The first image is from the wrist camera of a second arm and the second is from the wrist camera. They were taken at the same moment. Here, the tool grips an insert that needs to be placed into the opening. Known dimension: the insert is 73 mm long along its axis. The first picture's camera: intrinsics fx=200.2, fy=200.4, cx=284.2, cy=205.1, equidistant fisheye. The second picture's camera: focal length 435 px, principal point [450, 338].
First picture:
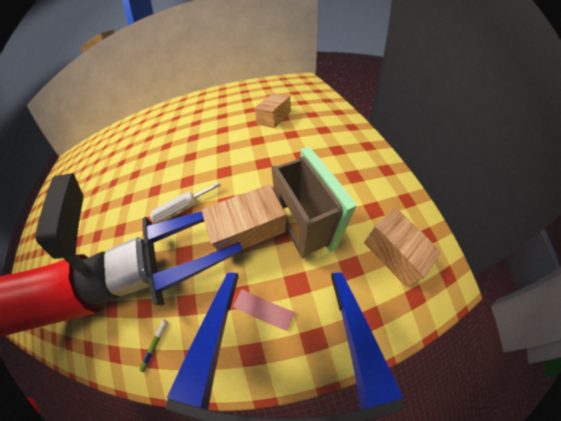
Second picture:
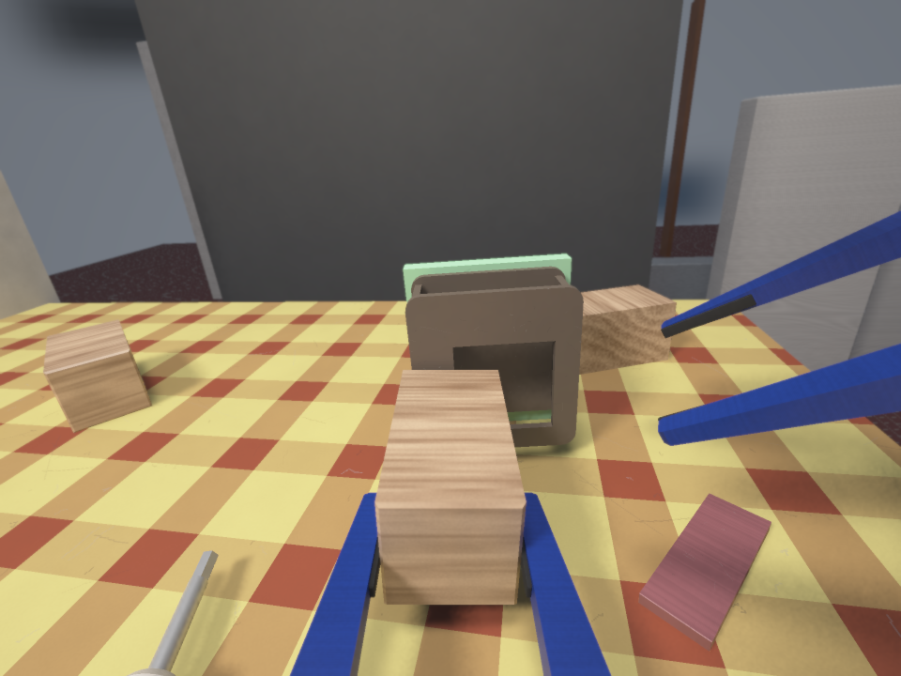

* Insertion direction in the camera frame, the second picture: [0.00, -0.40, 0.92]
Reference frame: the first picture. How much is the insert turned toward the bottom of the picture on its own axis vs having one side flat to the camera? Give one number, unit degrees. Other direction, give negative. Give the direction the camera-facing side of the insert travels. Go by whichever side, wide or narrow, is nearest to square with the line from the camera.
-29
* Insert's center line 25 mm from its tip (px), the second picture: [450, 446]
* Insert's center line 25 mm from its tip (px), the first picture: [255, 217]
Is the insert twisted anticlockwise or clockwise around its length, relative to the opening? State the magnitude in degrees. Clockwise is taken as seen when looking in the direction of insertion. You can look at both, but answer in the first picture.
4° clockwise
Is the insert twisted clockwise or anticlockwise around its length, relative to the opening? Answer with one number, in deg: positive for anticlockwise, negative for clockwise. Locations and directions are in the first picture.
-4
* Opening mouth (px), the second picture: [504, 388]
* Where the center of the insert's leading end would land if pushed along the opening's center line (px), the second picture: [450, 406]
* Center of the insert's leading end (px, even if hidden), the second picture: [450, 409]
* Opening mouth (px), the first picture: [289, 221]
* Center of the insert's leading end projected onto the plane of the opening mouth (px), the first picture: [279, 207]
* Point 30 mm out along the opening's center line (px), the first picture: [259, 233]
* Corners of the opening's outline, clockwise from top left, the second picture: [452, 347], [555, 341], [552, 426], [458, 431]
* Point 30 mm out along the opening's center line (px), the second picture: [514, 431]
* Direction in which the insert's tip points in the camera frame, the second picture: [0.00, -0.40, 0.92]
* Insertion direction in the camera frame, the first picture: [0.91, -0.35, 0.22]
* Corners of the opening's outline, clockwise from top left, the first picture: [279, 192], [299, 228], [298, 248], [281, 216]
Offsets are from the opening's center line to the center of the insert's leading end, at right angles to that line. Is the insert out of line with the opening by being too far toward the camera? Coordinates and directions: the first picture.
No
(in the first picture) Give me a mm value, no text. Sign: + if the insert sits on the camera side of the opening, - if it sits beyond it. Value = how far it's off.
-18.2
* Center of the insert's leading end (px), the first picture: [278, 208]
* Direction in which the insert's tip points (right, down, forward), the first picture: [0.91, -0.35, 0.22]
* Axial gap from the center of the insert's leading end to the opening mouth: 1.7 mm
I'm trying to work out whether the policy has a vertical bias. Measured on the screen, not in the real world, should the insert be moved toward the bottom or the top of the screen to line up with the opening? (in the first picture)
Bottom
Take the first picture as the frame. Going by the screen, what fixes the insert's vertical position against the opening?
Bring it lower
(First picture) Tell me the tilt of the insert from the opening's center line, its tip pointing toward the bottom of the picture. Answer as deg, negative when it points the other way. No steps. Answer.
0
